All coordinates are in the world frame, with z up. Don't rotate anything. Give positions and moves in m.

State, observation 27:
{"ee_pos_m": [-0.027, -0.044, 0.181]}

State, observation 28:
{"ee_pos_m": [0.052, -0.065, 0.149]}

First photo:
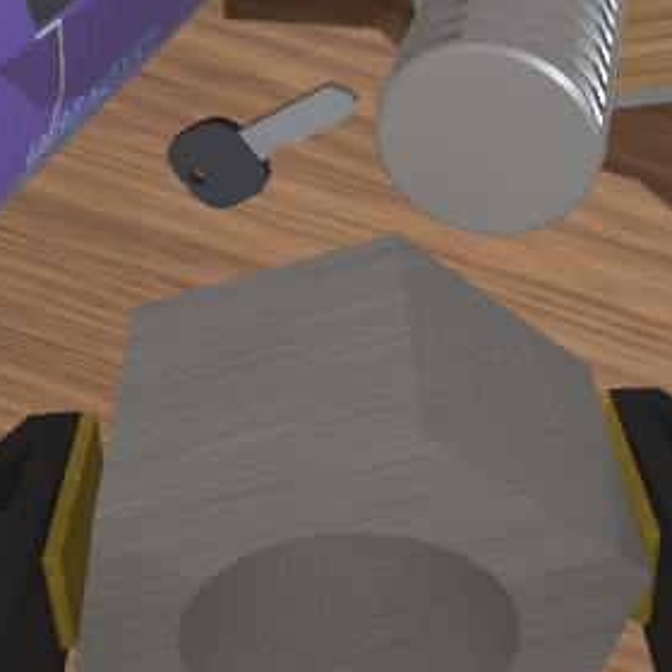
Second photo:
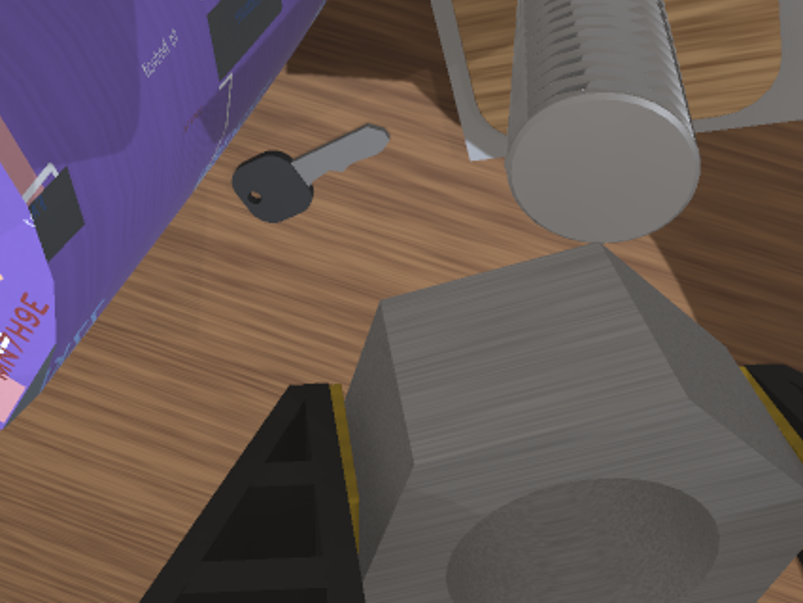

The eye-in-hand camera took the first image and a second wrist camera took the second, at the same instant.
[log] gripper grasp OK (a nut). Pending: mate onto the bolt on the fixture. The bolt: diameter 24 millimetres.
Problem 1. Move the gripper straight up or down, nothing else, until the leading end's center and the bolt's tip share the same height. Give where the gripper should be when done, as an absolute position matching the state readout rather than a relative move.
[0.052, -0.065, 0.121]

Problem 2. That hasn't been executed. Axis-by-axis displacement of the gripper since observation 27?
[0.079, -0.021, -0.032]

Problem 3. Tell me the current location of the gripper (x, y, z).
[0.052, -0.065, 0.149]

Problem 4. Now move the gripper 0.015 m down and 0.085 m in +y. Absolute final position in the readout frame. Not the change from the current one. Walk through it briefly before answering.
Now at [0.052, -0.065, 0.149]
Move by [0.000, 0.085, -0.015]
x: 0.052 + 0.000 = 0.052
y: -0.065 + 0.085 = 0.020
z: 0.149 - 0.015 = 0.134
Answer: [0.052, 0.020, 0.134]
